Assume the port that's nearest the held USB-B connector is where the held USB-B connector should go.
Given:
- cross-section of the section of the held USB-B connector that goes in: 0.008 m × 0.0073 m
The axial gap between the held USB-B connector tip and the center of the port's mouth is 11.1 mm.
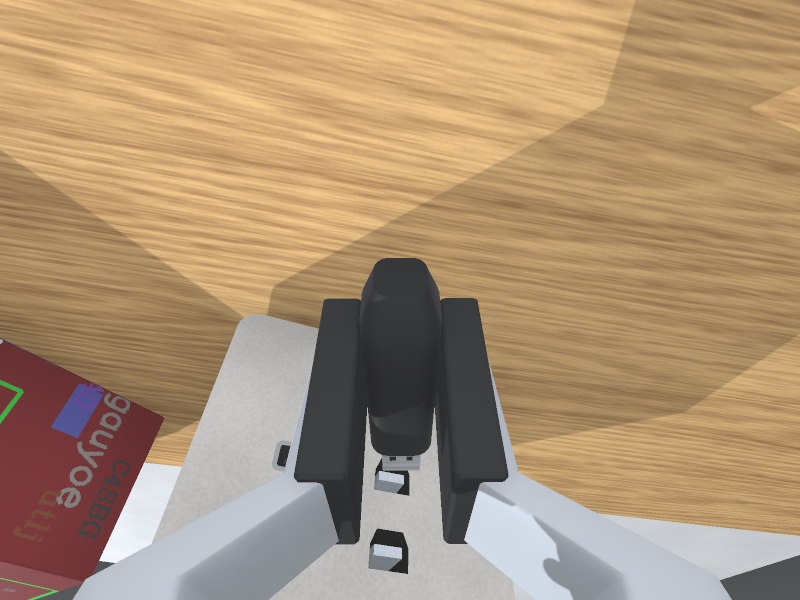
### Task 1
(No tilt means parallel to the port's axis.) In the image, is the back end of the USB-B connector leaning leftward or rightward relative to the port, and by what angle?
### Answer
Leftward, 19.6°

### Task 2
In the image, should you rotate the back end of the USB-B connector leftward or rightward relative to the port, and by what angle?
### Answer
Rightward, 19.6°

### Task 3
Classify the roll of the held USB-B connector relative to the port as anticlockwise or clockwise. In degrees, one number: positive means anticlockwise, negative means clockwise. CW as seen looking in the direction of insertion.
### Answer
1.9

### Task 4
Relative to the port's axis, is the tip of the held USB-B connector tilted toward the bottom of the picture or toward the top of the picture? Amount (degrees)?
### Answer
Down, 0.4°
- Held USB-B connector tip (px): (401, 455)
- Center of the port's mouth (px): (392, 476)
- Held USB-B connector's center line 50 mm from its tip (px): (400, 290)
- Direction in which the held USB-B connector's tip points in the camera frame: [0.00, 0.71, 0.70]
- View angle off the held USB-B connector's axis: 27.1°
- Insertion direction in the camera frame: [-0.33, 0.66, 0.67]
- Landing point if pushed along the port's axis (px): (385, 475)
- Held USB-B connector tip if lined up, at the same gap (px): (408, 455)
